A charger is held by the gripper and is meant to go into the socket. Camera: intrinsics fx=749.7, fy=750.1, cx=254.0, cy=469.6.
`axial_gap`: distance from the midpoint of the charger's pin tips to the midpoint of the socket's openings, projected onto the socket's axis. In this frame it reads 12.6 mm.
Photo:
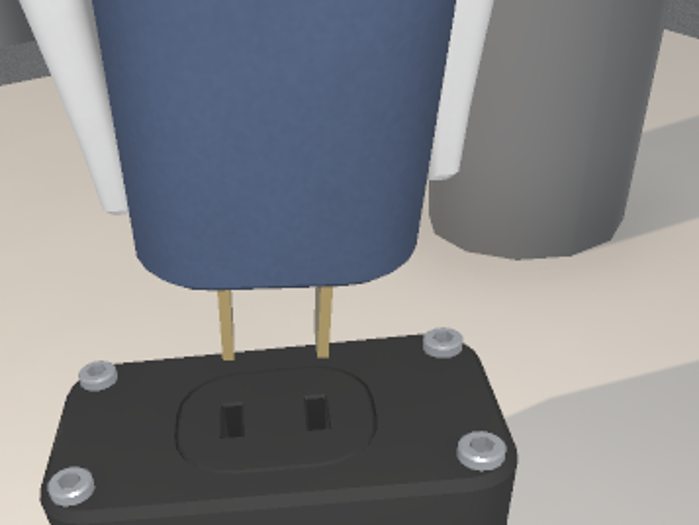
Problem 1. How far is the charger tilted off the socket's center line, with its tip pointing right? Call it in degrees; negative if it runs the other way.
-4
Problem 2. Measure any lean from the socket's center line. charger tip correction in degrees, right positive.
4
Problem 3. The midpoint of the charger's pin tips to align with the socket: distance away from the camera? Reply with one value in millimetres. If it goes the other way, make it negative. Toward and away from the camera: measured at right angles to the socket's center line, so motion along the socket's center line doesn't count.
1
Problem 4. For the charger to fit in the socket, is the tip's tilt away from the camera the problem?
Yes
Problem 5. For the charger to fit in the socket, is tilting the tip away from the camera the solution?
No
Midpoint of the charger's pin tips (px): (274, 345)
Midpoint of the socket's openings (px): (274, 415)
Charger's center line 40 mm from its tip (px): (272, 29)
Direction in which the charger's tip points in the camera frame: [0.03, 0.63, 0.78]
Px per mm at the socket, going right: 6.7
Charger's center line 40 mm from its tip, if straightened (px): (240, 13)
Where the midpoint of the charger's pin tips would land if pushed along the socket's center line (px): (282, 416)
